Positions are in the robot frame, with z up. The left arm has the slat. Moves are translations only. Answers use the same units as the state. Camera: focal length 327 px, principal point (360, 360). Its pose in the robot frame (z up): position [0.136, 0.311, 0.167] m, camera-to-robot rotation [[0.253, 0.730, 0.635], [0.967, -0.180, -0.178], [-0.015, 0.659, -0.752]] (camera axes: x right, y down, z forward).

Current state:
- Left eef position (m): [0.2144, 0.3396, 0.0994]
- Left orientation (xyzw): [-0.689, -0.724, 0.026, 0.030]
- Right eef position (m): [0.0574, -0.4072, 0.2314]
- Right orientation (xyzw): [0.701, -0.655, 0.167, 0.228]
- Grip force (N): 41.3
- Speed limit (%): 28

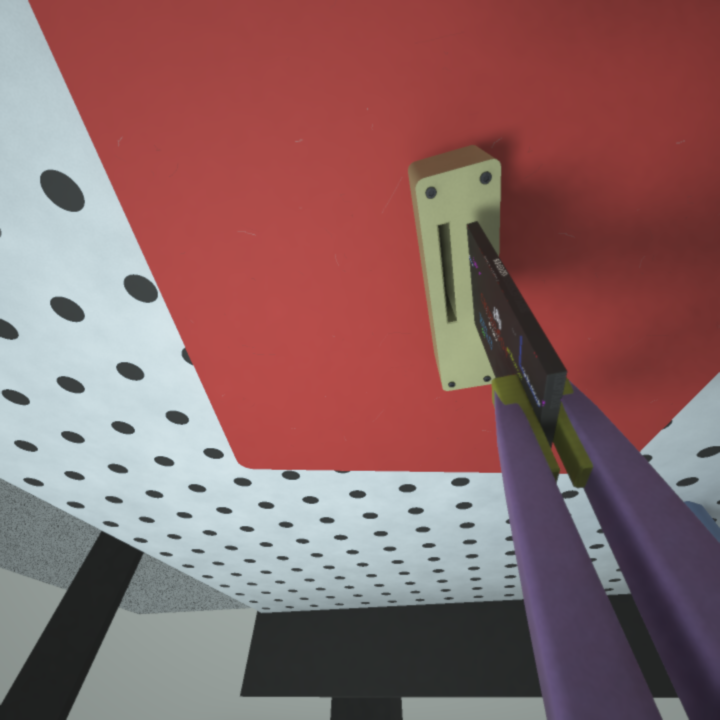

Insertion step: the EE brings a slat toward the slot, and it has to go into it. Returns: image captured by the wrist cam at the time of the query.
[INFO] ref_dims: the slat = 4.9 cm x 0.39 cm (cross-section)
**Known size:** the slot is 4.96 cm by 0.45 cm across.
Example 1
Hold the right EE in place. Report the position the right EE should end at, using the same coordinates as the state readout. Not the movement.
[0.0574, -0.4072, 0.2314]
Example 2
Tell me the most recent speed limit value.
28%
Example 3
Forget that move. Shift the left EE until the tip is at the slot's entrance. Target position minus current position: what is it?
[0.0036, -0.0093, -0.0107]
